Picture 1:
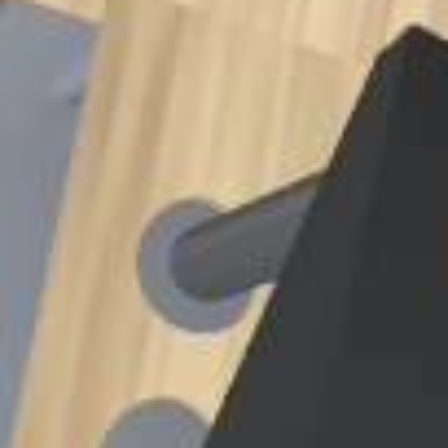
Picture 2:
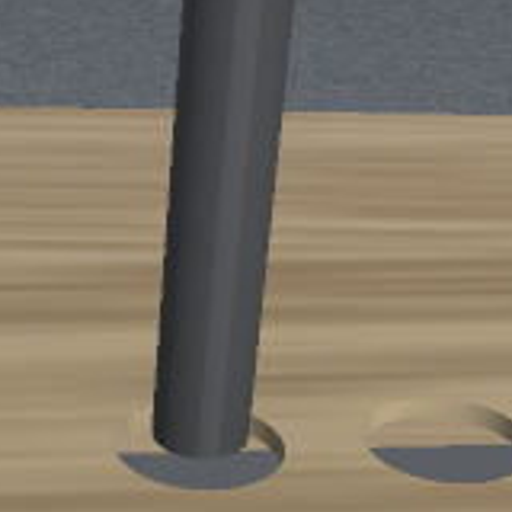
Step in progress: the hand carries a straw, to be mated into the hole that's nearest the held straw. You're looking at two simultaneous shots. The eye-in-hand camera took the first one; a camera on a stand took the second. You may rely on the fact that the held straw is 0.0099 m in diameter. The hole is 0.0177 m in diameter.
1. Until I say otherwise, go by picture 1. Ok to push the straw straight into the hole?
Yes. It's lined up and straight, so slide it straight in.
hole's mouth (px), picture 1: (201, 265)
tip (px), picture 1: (206, 263)
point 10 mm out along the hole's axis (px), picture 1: (235, 252)
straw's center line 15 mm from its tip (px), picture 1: (257, 243)
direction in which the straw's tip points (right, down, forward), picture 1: [-0.61, 0.24, 0.75]
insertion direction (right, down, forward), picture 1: [-0.61, 0.24, 0.75]
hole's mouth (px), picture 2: (199, 445)
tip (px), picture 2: (200, 434)
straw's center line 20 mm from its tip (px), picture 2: (216, 253)
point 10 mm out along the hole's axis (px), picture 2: (206, 358)
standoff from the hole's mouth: 1.3 mm
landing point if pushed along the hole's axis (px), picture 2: (199, 445)
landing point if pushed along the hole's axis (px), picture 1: (201, 265)
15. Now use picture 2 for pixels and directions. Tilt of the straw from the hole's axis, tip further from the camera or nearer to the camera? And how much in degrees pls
0 deg
